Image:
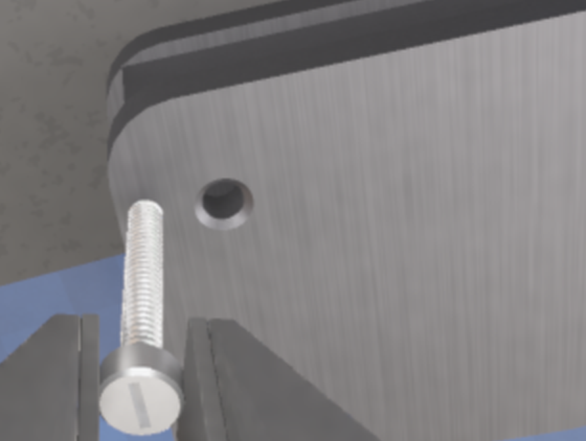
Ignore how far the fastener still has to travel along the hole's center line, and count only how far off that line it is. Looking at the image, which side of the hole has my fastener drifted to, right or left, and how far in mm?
Left, 9 mm

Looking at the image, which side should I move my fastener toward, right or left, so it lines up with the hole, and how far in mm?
Right, 9 mm

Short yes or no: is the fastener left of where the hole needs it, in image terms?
Yes

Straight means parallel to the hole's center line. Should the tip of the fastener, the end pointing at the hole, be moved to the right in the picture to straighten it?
No

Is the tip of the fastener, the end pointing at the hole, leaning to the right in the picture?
Yes

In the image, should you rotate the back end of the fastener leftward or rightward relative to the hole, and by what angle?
Rightward, 4°
